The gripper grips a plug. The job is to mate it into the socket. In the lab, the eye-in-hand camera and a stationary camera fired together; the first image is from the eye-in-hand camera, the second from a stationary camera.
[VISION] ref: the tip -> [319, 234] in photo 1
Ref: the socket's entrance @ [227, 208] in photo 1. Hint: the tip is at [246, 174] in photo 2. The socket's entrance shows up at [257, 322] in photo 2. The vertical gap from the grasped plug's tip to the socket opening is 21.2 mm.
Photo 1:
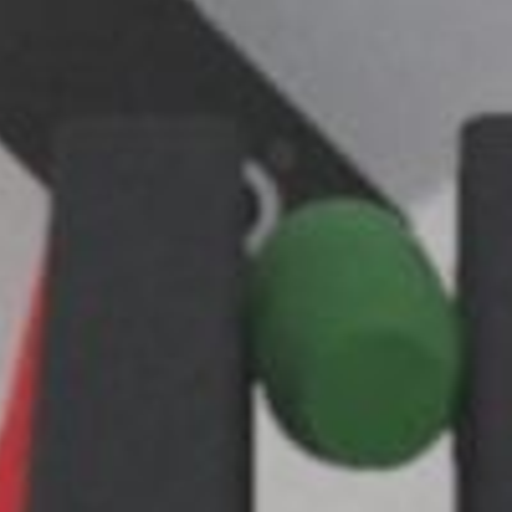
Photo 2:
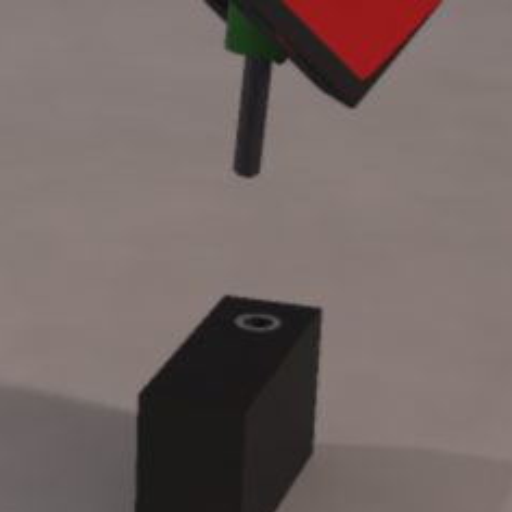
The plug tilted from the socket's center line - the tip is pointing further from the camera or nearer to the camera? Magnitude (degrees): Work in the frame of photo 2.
1 deg nearer
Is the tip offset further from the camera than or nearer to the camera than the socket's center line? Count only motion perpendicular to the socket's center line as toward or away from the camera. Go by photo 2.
further
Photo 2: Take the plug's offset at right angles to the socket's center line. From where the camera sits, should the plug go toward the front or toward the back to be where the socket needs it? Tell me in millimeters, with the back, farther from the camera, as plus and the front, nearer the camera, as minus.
-3.5 mm
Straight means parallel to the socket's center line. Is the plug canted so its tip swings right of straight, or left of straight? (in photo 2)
Left
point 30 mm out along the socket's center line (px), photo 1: [250, 264]
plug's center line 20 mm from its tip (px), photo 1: [343, 302]
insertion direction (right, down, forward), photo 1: [-0.08, -0.08, 0.99]
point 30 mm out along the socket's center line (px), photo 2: [268, 122]
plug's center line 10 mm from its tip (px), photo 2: [253, 106]
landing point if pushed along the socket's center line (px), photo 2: [239, 313]
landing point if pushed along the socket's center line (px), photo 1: [296, 198]
